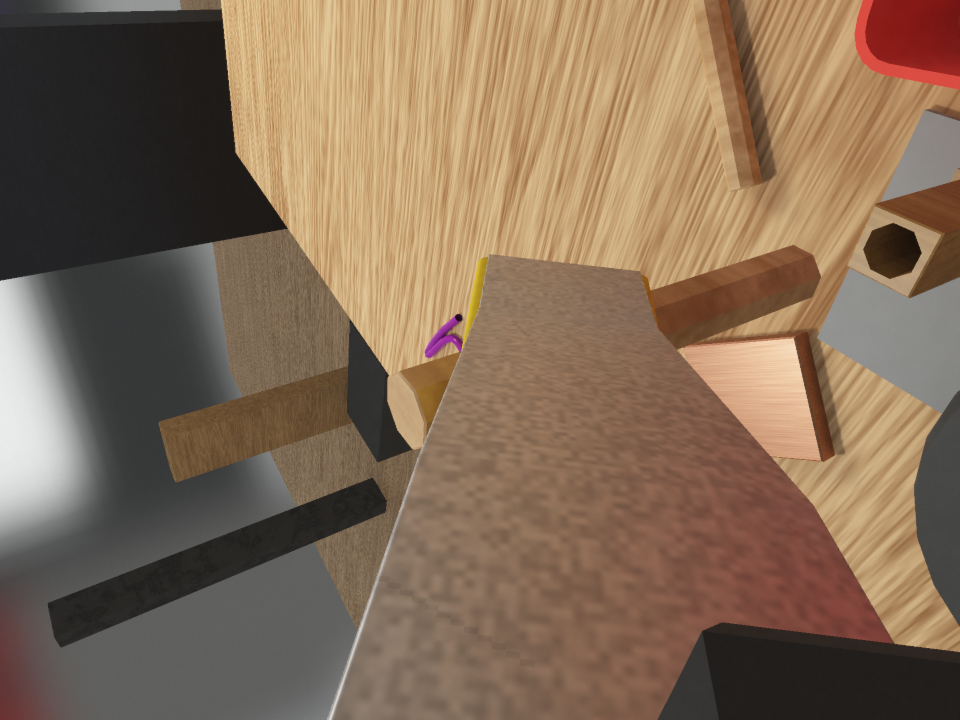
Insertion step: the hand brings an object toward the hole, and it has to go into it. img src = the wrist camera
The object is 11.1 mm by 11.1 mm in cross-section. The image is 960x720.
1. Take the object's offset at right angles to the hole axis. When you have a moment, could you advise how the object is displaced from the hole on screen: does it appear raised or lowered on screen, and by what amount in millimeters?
Raised, 2.2 mm

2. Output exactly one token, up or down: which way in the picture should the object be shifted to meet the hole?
down

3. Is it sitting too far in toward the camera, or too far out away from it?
Too far out away from it

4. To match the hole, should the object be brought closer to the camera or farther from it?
Closer

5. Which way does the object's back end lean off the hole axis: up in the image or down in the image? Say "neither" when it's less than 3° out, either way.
neither

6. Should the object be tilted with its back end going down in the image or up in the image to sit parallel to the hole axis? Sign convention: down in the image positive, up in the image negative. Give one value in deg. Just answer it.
-0.5

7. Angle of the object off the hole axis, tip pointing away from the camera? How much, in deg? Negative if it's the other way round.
0.0
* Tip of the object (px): [794, 273]
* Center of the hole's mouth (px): [891, 251]
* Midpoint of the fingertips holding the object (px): [549, 344]
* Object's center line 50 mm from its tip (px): [611, 338]
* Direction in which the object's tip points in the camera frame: [0.83, -0.28, 0.48]
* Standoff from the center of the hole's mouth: 0.0333 m
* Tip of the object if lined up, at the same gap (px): [801, 283]
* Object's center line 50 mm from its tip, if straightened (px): [610, 336]
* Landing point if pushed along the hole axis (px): [884, 243]
